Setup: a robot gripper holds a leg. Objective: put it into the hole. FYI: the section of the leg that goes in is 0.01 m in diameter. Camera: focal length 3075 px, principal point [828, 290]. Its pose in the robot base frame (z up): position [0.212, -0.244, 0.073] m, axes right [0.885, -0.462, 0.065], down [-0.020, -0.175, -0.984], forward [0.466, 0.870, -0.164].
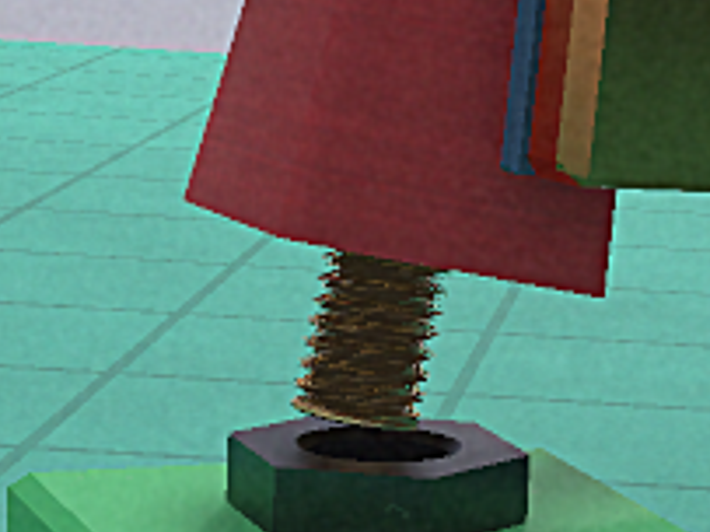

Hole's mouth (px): [379, 443]
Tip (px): [354, 419]
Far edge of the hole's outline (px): [379, 428]
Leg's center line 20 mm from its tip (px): [409, 157]
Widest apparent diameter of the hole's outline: 146 px
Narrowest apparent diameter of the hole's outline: 32 px
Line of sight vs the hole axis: 77°
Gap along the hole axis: 1.0 mm
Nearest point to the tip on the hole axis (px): [379, 430]
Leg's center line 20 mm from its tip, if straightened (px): [364, 154]
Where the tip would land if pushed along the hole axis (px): [353, 432]

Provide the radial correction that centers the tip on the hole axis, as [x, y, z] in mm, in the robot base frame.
[0.7, -3.8, 0.0]

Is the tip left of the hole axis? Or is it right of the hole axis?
Left

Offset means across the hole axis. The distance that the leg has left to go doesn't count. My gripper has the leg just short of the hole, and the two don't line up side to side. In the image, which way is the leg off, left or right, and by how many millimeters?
Left, 1.9 mm

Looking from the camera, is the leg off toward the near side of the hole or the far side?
Far side

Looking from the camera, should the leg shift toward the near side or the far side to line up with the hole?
Near side

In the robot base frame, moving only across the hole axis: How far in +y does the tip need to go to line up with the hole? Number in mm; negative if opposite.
-3.8

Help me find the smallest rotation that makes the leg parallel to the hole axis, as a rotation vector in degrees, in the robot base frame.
[2, -11, 0]

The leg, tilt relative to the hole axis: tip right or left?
Left

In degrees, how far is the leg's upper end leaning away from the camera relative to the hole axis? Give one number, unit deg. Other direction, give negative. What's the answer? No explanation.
6

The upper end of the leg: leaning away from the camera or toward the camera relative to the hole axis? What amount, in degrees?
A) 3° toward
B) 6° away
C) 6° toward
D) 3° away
B

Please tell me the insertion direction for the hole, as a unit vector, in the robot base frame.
[0.00, 0.00, -1.00]
